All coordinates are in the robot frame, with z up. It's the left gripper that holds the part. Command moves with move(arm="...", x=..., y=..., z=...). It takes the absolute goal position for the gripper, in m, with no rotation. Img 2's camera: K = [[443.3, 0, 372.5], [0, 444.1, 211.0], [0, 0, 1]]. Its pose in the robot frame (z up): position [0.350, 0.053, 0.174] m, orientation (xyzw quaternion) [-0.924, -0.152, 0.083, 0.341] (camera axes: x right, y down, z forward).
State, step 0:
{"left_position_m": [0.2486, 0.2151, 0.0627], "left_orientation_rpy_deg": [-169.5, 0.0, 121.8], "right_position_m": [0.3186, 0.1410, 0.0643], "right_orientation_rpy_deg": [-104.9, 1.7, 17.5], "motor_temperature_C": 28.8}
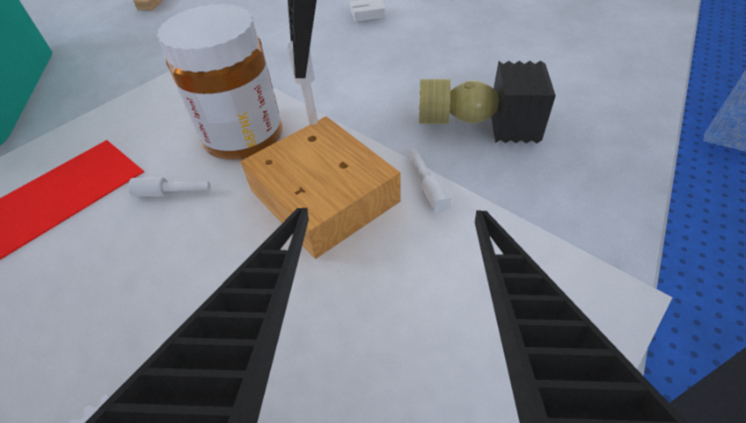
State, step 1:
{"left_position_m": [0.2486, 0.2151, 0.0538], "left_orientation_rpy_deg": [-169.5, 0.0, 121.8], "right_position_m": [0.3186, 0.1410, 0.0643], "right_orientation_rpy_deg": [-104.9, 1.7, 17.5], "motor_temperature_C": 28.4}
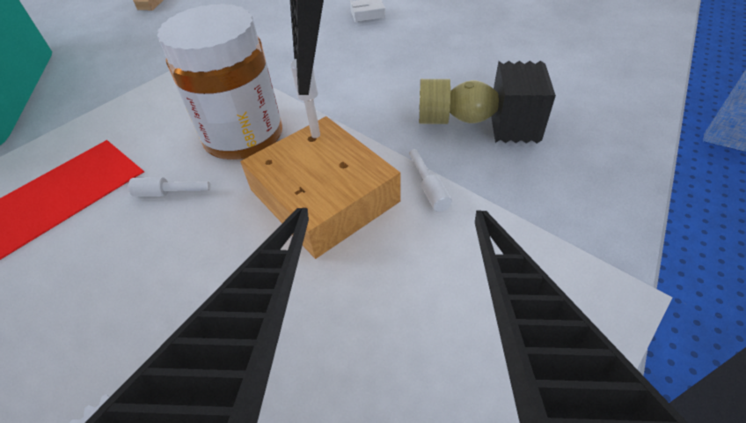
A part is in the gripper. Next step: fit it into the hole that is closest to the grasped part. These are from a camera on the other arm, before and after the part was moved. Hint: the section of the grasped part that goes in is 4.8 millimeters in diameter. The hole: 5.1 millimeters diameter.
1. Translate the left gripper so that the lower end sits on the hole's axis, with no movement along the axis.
move(arm="left", x=0.2470, y=0.2133, z=0.0538)
